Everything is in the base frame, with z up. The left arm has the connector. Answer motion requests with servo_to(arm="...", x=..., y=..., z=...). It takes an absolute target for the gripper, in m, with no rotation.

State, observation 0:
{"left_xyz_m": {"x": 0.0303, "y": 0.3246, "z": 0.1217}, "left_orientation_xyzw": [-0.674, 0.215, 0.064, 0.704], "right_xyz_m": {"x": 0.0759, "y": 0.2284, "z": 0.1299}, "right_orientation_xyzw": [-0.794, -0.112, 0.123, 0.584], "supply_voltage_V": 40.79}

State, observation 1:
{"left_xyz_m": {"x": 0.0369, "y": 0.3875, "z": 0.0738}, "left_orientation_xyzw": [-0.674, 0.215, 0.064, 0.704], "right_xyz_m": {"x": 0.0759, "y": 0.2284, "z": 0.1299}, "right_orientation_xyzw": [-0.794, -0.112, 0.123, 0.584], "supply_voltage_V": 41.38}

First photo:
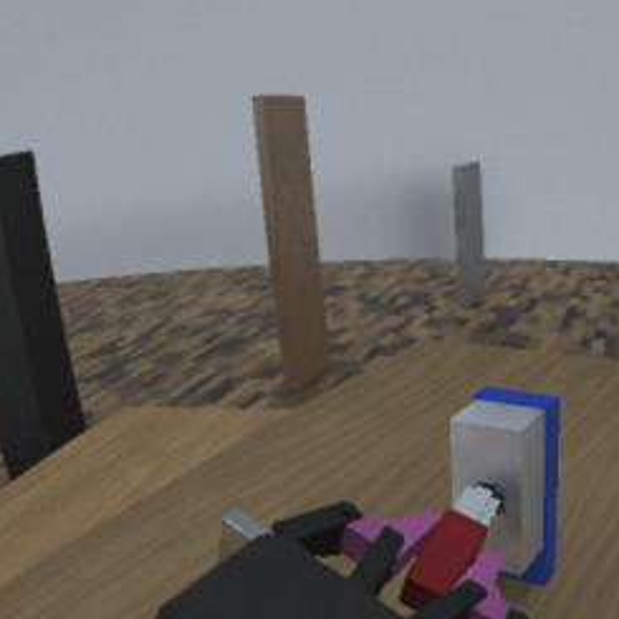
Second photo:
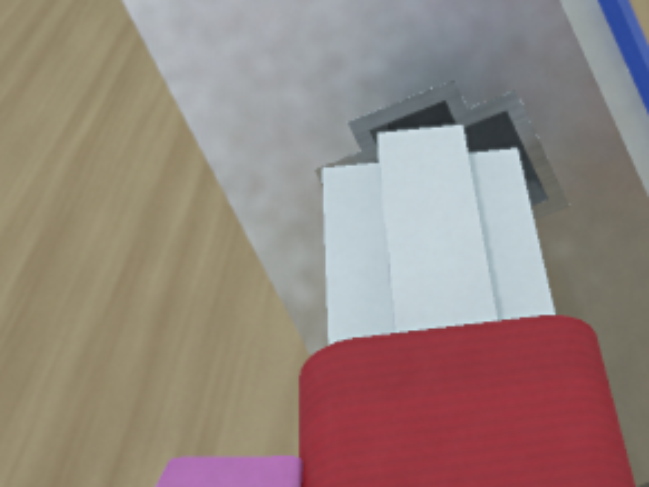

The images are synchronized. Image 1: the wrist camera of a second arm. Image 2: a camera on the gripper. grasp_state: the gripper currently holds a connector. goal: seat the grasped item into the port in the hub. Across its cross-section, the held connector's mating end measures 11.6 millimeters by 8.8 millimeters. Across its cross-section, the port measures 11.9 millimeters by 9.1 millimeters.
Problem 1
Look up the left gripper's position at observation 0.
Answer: {"x": 0.0303, "y": 0.3246, "z": 0.1217}

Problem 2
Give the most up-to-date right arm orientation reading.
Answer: [-0.794, -0.112, 0.123, 0.584]
